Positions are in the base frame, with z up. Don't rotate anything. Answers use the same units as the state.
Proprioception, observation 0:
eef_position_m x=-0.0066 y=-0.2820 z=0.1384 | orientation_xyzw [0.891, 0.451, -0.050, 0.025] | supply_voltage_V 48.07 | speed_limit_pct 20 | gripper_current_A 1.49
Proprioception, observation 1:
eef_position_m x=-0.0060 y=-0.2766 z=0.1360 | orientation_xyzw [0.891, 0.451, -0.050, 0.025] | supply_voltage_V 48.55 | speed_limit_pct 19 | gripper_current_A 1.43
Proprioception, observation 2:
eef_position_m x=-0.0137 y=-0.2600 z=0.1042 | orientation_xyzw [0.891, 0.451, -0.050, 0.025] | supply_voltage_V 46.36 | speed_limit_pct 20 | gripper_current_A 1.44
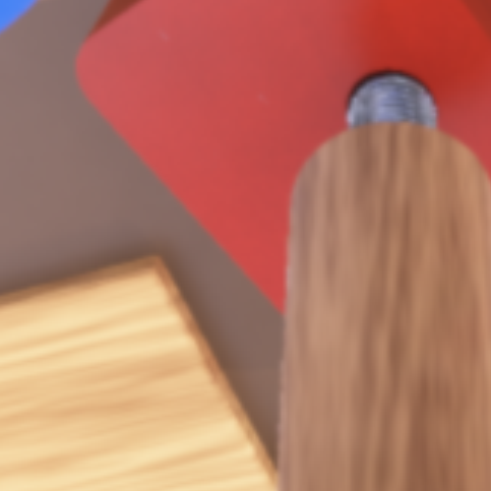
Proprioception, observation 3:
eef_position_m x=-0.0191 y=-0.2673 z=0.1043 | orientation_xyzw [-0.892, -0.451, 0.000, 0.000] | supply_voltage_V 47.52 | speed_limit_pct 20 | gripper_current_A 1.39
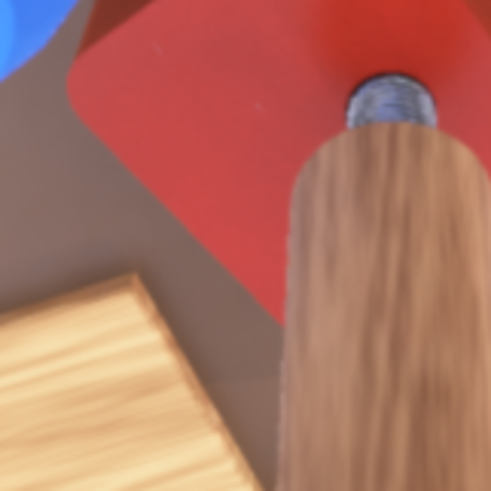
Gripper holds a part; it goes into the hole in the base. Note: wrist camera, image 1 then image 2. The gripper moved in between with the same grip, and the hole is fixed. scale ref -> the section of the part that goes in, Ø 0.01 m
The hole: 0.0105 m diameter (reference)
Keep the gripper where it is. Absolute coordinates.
x=-0.0191 y=-0.2673 z=0.1043

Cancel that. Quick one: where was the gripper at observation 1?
x=-0.0060 y=-0.2766 z=0.1360

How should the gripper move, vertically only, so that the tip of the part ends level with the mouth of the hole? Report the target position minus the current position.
x=0.0000 y=0.0000 z=-0.0002
